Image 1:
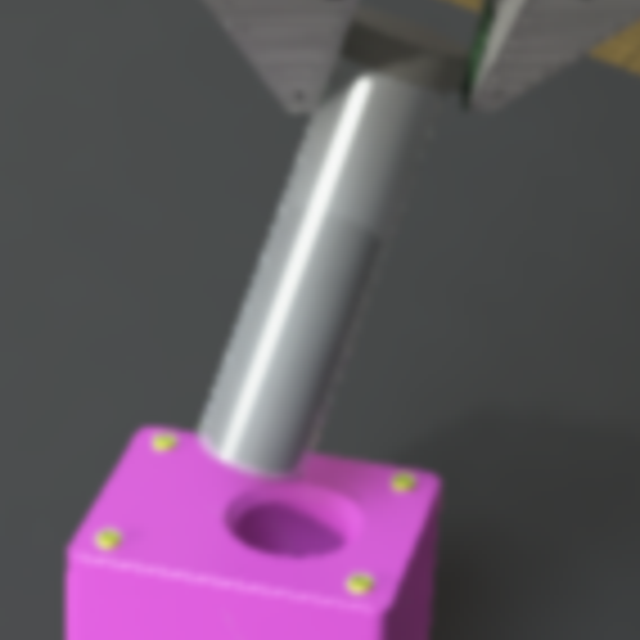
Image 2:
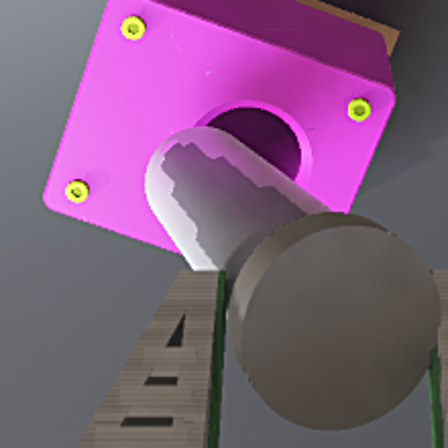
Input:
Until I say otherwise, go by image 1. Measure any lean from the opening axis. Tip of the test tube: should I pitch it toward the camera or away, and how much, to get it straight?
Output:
Away, 12.8°
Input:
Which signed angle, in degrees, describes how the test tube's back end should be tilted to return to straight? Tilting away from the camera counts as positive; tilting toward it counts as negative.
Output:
-12.8°
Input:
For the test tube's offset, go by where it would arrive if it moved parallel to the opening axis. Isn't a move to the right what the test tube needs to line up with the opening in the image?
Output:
Yes
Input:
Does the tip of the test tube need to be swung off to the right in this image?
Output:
Yes.
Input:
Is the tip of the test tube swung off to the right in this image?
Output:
No.
